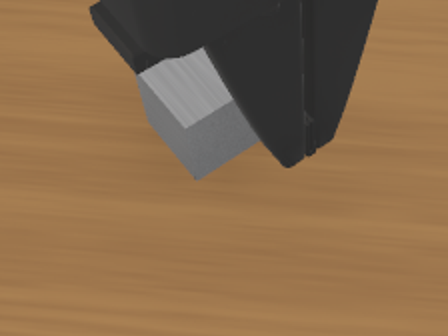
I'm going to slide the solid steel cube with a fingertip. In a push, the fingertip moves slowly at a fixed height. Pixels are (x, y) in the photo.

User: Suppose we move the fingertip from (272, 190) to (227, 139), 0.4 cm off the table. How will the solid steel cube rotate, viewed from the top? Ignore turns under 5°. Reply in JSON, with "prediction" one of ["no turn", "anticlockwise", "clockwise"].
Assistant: {"prediction": "no turn"}
